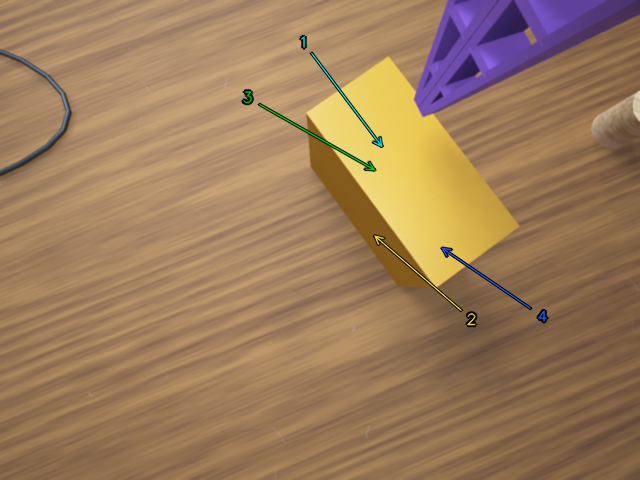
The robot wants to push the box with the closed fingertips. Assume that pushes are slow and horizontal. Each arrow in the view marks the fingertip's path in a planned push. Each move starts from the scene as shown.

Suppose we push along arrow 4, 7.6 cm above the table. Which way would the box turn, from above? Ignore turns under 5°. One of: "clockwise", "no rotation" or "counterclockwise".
clockwise

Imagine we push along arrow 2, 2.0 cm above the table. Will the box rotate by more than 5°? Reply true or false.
true
